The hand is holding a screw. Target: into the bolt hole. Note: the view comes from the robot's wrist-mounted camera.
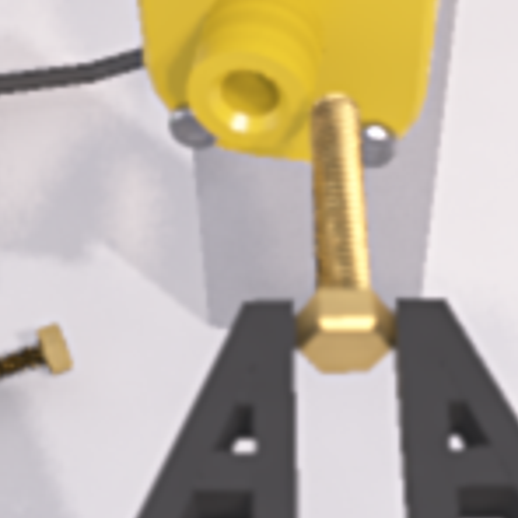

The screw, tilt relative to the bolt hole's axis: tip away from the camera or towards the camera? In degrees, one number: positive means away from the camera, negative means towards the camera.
0
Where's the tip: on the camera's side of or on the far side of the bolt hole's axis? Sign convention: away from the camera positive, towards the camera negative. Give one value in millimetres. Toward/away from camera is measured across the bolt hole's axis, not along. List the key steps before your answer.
Tip at (334, 111), bolt hole at (248, 101)
Gap along the axis ≈ 2.7 mm
Pushed straight in, it lands at (338, 93)
Its miss has a component of 28.9 px towards the camera
Scale that way ≈ 7.63 px/mm
Offset = 28.9 / 7.63 = 3.8 mm
Final answer: -3.8
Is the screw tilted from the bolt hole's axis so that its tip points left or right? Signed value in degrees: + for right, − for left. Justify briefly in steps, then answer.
Tip at (334, 111)
20 mm back along its center line: (342, 272)
If it were straight, that would be at (305, 266)
The difference has a component of 37.9 px right
At about 11.22 px/mm, that's 37.9 / 11.22 = 3.4 mm
Its rear end leans asin(3.4 / 20) = 10° that way, so its tip points left
Final answer: -10
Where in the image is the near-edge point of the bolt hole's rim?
(252, 78)
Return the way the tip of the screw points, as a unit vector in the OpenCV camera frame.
[-0.02, -0.85, 0.53]
